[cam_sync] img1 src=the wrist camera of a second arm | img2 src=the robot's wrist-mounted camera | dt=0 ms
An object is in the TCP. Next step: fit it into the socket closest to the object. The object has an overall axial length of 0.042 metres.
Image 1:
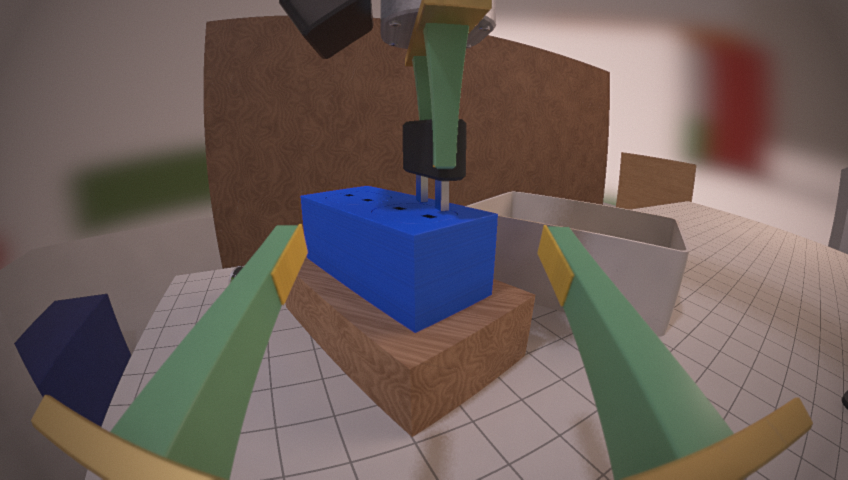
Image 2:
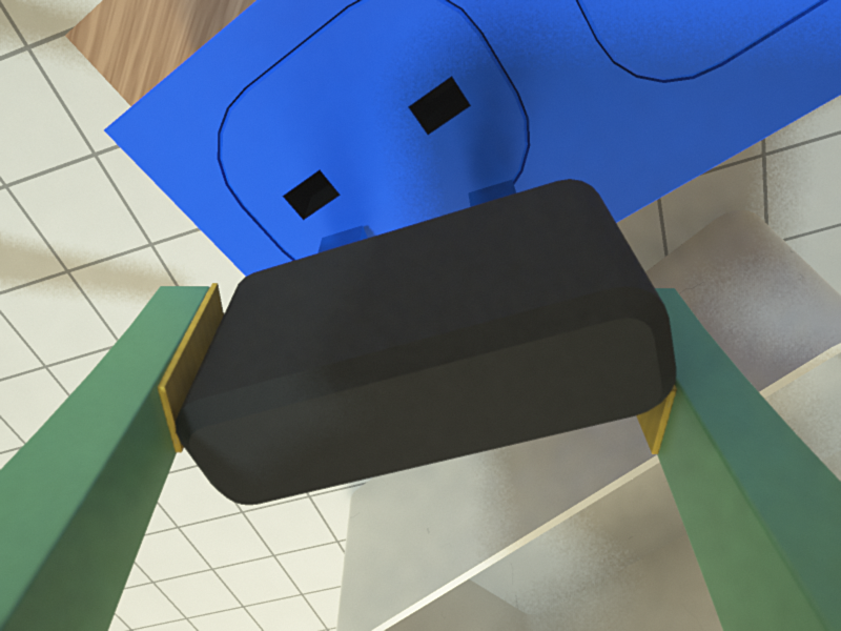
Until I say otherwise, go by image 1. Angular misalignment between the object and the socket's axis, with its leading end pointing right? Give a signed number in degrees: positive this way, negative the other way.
0
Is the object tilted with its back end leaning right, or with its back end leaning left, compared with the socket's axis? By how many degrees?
0 degrees
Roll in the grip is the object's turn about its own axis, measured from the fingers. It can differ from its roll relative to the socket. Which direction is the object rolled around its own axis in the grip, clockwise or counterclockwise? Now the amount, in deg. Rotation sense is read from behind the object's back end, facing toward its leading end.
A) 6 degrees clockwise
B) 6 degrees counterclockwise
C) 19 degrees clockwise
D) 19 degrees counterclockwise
D
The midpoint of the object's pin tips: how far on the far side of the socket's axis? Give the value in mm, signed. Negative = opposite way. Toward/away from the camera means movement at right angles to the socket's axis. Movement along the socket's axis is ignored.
+7
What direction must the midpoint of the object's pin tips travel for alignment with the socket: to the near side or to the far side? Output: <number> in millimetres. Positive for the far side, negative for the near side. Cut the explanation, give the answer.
-7
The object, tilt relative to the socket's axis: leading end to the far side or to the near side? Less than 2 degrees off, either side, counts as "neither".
neither
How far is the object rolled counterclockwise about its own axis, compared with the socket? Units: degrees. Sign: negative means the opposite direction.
-17
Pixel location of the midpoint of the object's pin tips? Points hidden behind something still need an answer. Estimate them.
(431, 205)
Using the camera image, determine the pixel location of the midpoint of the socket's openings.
(413, 212)
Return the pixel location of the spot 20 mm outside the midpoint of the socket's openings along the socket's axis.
(413, 170)
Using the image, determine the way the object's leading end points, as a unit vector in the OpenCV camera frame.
[0.00, 0.95, 0.31]
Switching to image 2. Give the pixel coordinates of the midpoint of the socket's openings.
(372, 152)
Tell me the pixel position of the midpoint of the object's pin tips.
(419, 220)
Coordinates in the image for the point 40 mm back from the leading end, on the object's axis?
(418, 406)
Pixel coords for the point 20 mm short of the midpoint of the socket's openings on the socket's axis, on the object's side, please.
(362, 213)
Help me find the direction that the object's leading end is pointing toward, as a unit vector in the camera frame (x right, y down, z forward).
[0.00, -0.55, 0.84]
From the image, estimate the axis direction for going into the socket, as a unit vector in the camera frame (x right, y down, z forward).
[0.00, -0.55, 0.83]
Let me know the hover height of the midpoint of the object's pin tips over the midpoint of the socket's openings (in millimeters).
2 mm
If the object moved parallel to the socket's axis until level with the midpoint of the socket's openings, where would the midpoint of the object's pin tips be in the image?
(418, 215)
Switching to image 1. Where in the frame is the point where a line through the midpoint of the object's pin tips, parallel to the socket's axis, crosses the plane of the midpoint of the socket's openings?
(431, 208)
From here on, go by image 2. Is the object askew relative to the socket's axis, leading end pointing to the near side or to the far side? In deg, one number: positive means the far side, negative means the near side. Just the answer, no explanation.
0
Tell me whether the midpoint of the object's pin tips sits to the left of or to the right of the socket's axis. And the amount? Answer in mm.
Right, 7 mm
